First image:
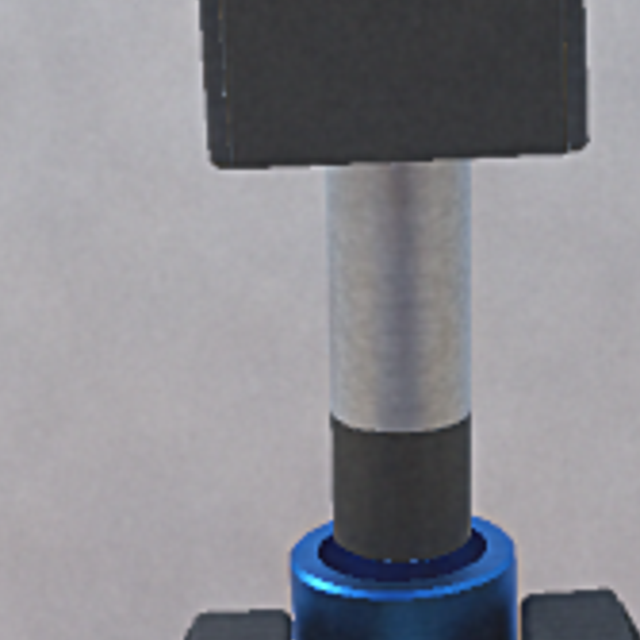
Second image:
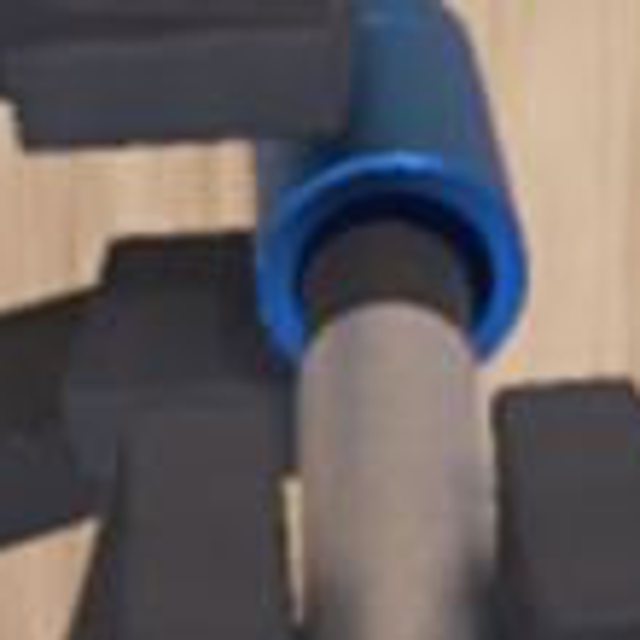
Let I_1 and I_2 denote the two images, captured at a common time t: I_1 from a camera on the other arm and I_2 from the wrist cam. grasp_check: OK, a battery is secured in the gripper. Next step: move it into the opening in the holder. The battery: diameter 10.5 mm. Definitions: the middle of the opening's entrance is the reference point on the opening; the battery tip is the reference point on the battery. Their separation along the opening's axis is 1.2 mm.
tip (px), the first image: (402, 536)
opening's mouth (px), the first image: (402, 547)
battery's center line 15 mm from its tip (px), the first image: (400, 348)
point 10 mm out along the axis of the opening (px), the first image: (396, 423)
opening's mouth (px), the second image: (394, 282)
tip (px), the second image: (384, 293)
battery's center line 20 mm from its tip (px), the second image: (394, 469)
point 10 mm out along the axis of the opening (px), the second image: (405, 359)
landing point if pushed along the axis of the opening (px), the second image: (382, 284)
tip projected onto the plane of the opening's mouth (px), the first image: (402, 551)

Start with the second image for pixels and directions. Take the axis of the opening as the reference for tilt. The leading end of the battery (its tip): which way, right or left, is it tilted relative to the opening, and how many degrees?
Right, 2.4°

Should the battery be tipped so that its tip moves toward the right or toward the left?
Its tip should move toward the left.

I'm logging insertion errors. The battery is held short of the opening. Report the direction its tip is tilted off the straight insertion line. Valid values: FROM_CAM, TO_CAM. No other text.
TO_CAM

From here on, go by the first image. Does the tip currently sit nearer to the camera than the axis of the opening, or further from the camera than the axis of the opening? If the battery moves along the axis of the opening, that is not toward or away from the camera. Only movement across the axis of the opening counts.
nearer

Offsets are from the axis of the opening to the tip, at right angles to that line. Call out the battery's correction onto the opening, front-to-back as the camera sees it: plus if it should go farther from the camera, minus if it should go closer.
+0.7 mm
